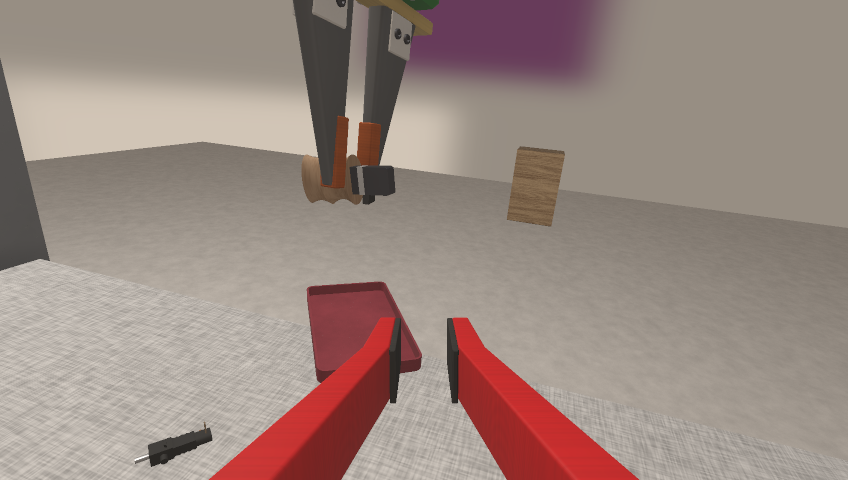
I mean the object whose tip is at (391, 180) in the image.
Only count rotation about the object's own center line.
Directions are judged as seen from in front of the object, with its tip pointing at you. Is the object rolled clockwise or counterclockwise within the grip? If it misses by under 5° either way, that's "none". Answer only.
Counterclockwise
